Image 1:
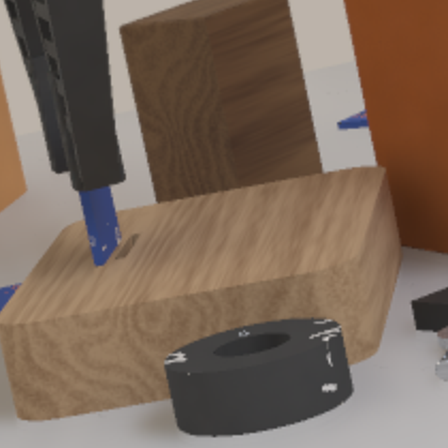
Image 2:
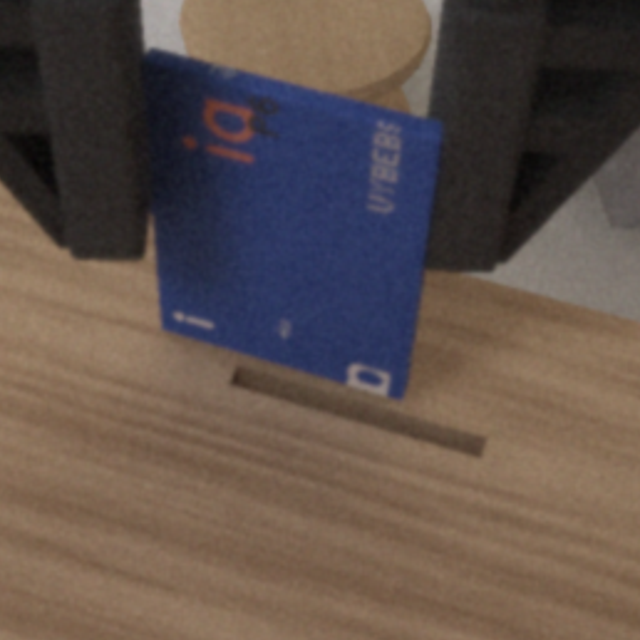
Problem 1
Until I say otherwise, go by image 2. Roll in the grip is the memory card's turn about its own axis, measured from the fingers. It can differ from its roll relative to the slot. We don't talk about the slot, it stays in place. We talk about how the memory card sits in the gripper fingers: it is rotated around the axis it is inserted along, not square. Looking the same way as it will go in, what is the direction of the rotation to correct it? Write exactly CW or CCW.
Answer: CCW

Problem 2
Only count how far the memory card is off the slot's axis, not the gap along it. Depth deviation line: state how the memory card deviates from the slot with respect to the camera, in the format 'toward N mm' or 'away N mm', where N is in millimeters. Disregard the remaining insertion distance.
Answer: away 5.1 mm

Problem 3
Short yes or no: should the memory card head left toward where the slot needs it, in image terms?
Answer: No
